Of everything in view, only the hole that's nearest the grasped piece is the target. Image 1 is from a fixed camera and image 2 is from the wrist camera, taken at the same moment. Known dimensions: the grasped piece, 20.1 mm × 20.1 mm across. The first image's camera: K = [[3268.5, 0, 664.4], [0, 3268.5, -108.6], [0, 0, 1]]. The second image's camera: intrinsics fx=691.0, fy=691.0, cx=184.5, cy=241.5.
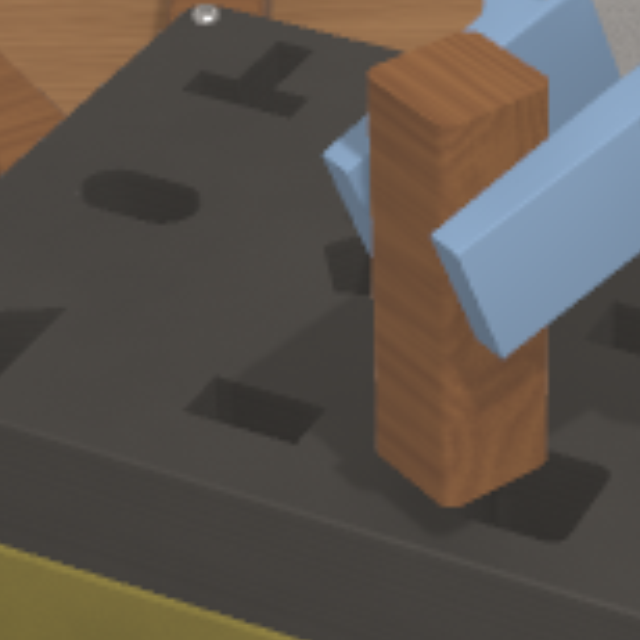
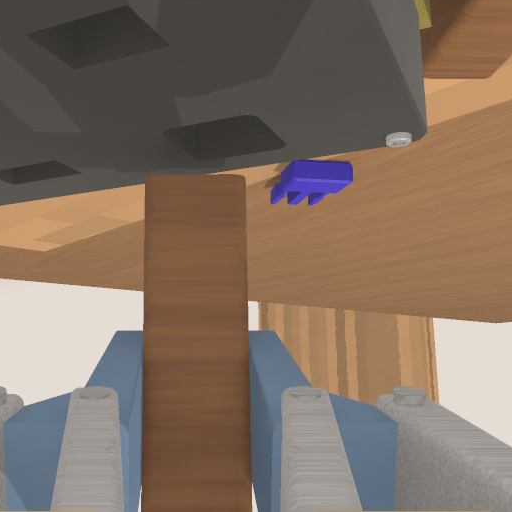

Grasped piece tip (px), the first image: (461,453)
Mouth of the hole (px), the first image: (529,490)
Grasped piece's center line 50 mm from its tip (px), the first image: (459,179)
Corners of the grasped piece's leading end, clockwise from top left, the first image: (369,447), (473,396), (554,458), (449,512)
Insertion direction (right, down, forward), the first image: [-0.02, 0.88, 0.47]
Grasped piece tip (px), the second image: (195,188)
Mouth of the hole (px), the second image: (225,139)
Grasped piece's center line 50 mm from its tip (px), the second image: (196,435)
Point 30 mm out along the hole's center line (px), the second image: (226,288)
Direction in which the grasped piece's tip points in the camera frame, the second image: [0.00, -0.98, 0.21]
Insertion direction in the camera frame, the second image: [0.00, -0.98, 0.21]
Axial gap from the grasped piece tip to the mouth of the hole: 7.7 mm
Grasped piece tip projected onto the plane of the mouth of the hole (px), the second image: (195,154)
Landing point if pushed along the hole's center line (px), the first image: (462,493)

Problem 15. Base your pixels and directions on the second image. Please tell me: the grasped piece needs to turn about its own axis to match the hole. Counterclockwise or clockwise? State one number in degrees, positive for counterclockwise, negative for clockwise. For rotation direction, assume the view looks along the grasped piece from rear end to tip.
26

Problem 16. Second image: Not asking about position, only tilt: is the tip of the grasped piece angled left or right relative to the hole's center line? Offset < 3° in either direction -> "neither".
neither

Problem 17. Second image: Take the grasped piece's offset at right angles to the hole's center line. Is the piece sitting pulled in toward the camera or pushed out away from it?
Pushed out away from the camera, 8.3 mm.

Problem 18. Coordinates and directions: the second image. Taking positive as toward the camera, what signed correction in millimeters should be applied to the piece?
+8.3 mm
